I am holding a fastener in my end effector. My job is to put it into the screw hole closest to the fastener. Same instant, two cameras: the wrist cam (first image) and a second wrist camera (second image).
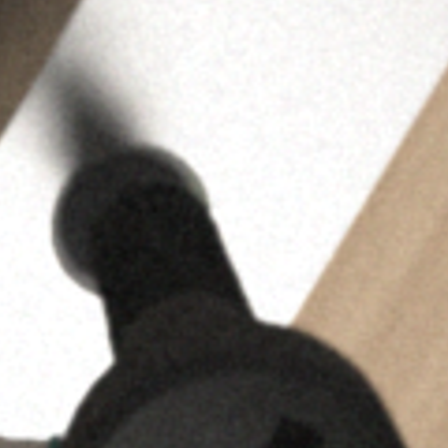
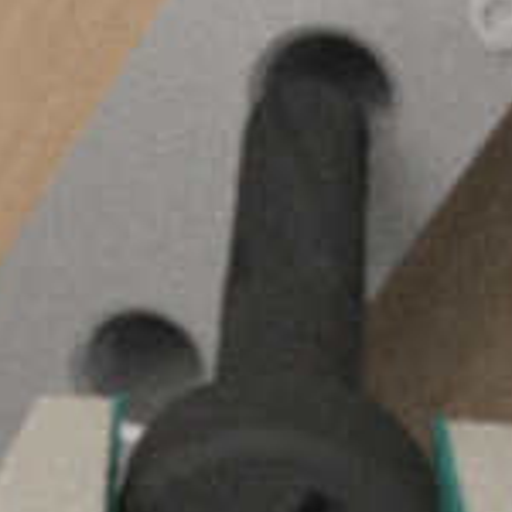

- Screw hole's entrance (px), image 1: (130, 224)
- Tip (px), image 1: (154, 243)
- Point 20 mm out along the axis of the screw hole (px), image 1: (191, 304)
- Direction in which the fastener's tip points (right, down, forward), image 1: [0.03, -0.19, 0.98]
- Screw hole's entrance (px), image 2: (324, 100)
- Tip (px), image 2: (305, 133)
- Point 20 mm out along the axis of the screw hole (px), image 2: (278, 161)
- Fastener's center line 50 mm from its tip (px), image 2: (286, 401)
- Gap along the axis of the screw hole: 7.9 mm
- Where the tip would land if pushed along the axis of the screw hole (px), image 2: (323, 110)
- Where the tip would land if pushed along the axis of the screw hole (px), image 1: (131, 213)
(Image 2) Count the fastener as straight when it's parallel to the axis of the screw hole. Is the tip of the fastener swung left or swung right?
It's swung left.
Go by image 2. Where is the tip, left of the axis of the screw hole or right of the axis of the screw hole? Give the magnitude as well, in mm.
Left, 0.1 mm
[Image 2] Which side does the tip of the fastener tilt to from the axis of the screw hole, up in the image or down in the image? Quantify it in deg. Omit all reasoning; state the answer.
Up, 7 degrees
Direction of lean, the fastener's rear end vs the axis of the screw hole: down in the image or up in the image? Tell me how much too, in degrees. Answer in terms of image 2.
Down, 7 degrees
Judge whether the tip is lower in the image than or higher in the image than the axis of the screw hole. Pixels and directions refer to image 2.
Lower
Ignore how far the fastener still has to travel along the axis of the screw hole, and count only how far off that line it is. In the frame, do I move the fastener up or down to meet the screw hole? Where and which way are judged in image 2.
up
